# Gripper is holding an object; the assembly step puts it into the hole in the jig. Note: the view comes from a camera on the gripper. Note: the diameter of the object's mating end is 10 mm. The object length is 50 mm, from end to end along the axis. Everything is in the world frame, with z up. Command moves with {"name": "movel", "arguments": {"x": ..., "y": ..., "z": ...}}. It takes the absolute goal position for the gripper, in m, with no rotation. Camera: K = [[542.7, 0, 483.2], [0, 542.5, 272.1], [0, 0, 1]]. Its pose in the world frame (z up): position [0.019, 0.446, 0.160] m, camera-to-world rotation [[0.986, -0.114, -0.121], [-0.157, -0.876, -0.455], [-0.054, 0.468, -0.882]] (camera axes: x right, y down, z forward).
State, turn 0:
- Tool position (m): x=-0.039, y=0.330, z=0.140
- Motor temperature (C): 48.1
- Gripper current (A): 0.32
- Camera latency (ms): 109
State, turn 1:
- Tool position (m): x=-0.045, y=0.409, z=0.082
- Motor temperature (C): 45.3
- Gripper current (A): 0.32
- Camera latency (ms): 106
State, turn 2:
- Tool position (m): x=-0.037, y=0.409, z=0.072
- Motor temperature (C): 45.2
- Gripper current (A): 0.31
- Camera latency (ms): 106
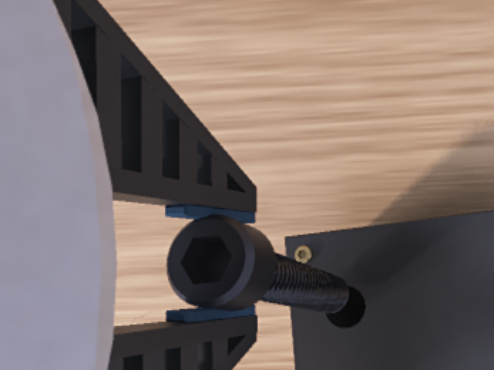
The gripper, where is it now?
x=-0.037, y=0.409, z=0.072
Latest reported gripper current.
0.31 A
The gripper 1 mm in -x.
{"name": "movel", "arguments": {"x": -0.038, "y": 0.409, "z": 0.072}}
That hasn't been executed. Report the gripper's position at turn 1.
x=-0.045, y=0.409, z=0.082
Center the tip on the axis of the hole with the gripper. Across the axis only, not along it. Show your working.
Now at x=-0.037, y=0.409, z=0.072
Move by x=0.002, y=-0.003, z=0.002
x: -0.037 + 0.002 = -0.035
y: 0.409 - 0.003 = 0.406
z: 0.072 + 0.002 = 0.074
Answer: {"name": "movel", "arguments": {"x": -0.035, "y": 0.406, "z": 0.074}}
